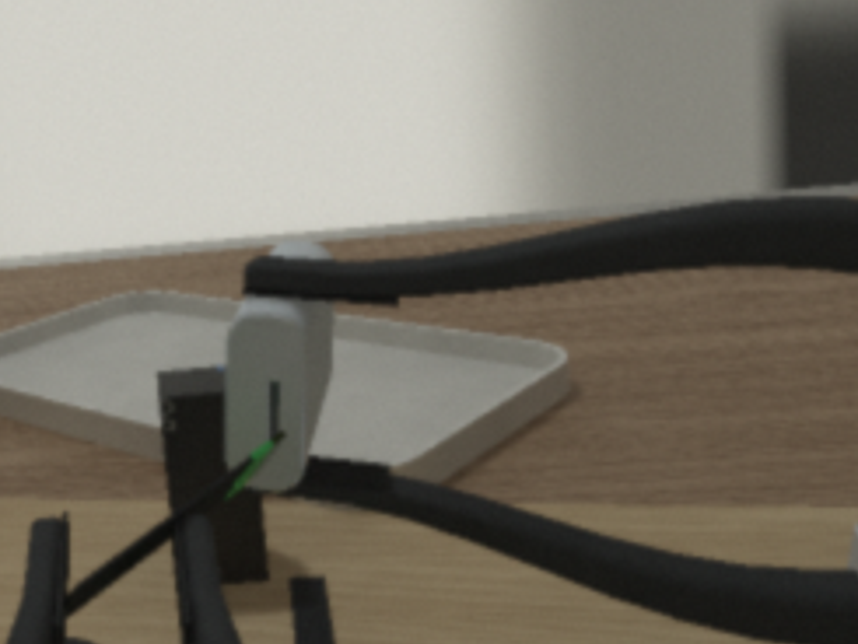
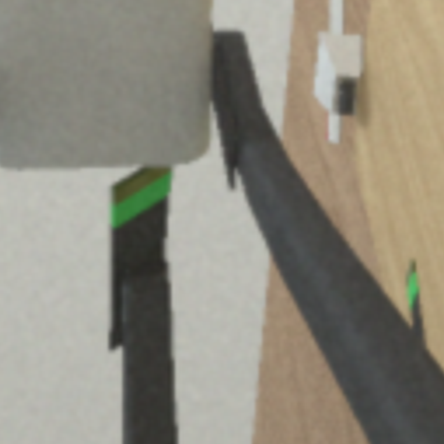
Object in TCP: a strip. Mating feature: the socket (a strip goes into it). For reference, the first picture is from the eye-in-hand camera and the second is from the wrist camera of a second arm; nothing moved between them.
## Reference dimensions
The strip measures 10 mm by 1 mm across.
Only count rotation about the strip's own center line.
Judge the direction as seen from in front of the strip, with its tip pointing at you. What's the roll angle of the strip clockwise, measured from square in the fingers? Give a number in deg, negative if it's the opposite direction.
-31.5
